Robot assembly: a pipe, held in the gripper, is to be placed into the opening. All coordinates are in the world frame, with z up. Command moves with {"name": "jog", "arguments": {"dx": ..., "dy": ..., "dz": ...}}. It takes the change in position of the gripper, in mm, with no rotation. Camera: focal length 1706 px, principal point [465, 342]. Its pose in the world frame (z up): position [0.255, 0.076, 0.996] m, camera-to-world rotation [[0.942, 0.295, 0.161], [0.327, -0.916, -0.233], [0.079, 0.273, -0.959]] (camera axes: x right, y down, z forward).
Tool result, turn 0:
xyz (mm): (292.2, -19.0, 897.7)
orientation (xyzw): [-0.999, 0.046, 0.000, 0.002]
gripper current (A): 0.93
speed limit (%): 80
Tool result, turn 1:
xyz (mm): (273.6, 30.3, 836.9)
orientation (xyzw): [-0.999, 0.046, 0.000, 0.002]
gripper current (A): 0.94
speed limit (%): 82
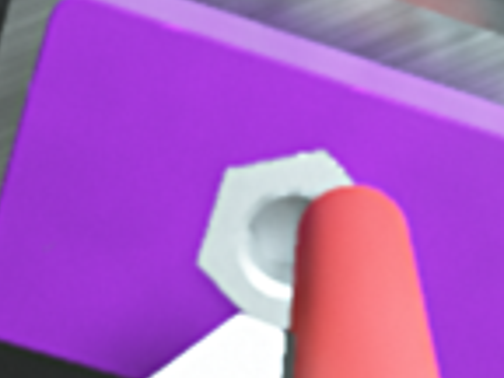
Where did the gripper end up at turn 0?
(292.2, -19.0, 897.7)
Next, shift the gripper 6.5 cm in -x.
{"name": "jog", "arguments": {"dx": -65.0, "dy": 0.0, "dz": 0.0}}
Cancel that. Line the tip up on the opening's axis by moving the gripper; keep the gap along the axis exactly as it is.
{"name": "jog", "arguments": {"dx": -4.9, "dy": -12.4, "dz": 0.0}}
